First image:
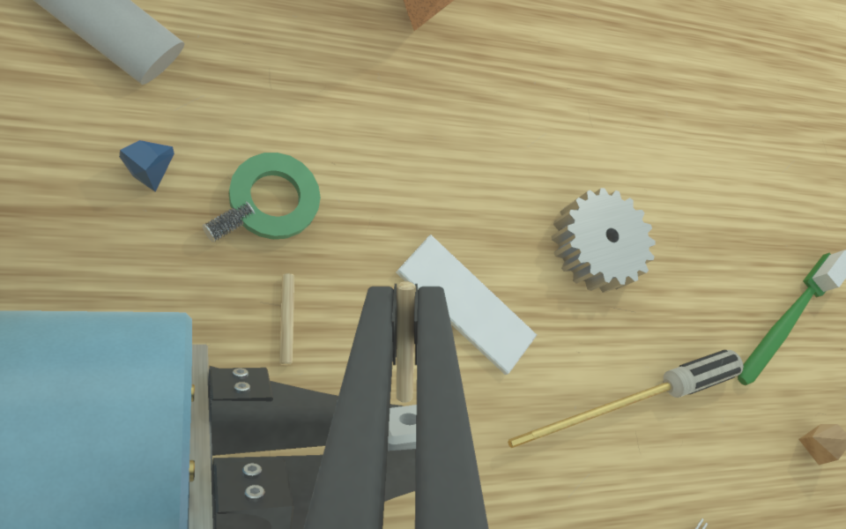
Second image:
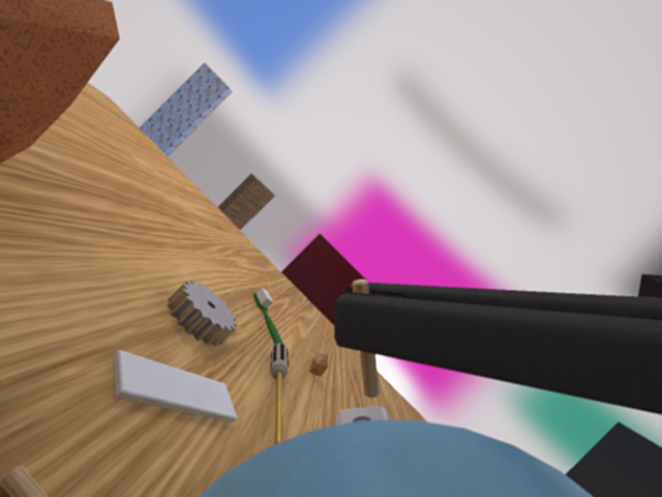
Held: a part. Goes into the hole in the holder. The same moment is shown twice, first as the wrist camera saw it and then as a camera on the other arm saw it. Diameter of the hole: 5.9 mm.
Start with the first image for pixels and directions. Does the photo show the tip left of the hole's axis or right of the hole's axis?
Left
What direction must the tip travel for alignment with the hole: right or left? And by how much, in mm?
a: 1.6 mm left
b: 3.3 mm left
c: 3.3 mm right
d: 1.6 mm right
d
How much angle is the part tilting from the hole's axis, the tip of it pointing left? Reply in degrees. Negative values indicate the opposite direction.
-2
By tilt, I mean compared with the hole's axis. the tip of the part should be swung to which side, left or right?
left
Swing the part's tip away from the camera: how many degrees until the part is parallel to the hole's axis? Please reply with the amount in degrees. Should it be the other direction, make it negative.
-1
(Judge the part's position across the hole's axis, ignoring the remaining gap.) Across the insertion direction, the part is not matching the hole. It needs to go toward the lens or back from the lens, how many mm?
Back from the lens, 4.8 mm.
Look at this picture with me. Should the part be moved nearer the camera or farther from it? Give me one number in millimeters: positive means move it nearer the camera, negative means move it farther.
-4.8 mm
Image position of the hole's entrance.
(409, 419)
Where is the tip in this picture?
(404, 398)
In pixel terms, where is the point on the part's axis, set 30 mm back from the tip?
(406, 299)
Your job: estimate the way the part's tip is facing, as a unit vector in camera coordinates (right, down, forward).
[-0.02, 0.92, 0.39]
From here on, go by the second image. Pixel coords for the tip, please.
(372, 394)
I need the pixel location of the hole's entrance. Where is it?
(361, 421)
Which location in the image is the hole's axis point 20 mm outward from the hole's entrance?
(354, 358)
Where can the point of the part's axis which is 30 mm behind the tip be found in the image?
(361, 295)
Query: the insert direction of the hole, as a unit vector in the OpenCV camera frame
[0.12, 0.99, 0.07]
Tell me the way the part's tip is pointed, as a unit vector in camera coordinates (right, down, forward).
[0.11, 0.99, 0.10]
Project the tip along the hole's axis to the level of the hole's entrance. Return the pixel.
(375, 426)
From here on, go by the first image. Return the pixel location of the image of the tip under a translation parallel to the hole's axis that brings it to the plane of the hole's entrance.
(402, 428)
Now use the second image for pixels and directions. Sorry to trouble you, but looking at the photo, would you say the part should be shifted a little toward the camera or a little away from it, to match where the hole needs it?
away
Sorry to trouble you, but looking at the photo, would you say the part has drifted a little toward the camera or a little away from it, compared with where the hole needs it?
toward
